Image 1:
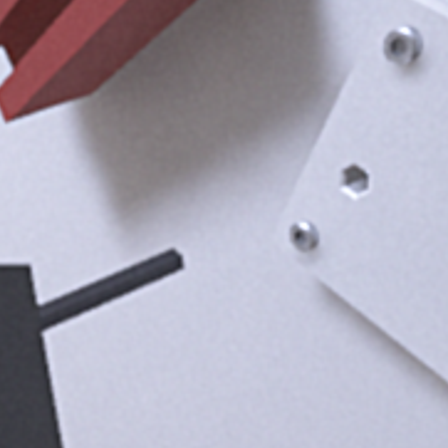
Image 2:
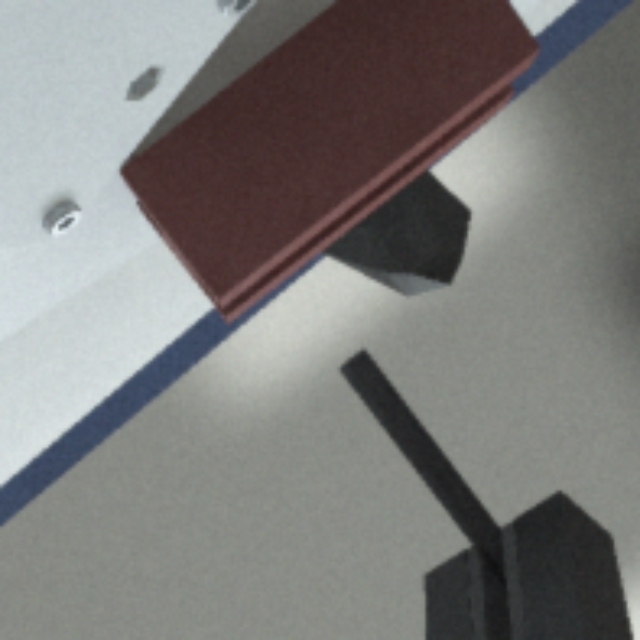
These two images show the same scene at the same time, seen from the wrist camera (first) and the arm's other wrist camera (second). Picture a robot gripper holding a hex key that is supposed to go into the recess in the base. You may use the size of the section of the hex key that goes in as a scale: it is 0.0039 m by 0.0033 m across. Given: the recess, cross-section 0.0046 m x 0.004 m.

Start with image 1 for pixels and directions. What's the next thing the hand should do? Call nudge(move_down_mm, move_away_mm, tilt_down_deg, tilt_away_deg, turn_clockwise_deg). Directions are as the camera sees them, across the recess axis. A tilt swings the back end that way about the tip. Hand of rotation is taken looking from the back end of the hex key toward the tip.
nudge(-0.2, 0.2, 0, 0, 0)
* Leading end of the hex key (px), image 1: [176, 259]
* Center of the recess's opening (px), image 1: [354, 181]
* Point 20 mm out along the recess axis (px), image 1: [258, 222]
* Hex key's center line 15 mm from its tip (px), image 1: [90, 297]
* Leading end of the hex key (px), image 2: [351, 358]
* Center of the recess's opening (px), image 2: [145, 83]
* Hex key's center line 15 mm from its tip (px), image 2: [431, 463]
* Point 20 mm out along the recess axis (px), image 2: [264, 241]
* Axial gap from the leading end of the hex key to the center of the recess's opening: 35.7 mm
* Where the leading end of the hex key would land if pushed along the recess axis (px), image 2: [143, 83]
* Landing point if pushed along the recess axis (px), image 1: [356, 182]
